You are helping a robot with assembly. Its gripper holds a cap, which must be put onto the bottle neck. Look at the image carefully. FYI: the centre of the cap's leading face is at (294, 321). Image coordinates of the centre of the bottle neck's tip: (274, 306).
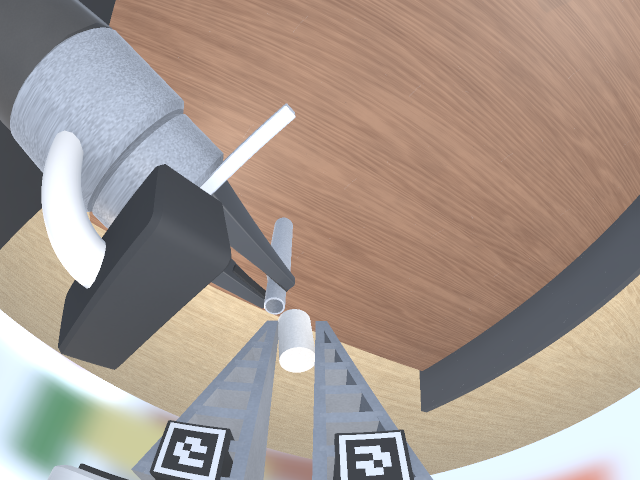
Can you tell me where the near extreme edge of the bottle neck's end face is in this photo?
(274, 297)
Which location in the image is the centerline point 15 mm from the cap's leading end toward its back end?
(296, 346)
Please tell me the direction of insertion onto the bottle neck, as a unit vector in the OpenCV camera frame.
[-0.06, -0.42, 0.91]
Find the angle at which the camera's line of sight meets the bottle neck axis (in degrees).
37
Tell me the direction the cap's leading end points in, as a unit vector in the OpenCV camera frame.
[-0.13, -0.42, 0.90]
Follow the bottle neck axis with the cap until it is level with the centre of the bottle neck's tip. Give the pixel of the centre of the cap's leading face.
(294, 296)
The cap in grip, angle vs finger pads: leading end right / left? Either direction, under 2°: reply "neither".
Left
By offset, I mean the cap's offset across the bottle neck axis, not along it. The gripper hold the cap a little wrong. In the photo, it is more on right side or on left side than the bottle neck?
Right side
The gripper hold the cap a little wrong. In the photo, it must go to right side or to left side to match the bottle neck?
Left side
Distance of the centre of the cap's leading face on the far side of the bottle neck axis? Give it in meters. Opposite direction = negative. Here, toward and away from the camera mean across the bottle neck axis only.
-0.006
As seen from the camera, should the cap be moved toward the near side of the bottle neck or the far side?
far
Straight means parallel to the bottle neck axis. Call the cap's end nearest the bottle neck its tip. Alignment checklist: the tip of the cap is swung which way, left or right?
left
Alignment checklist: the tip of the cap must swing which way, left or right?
right
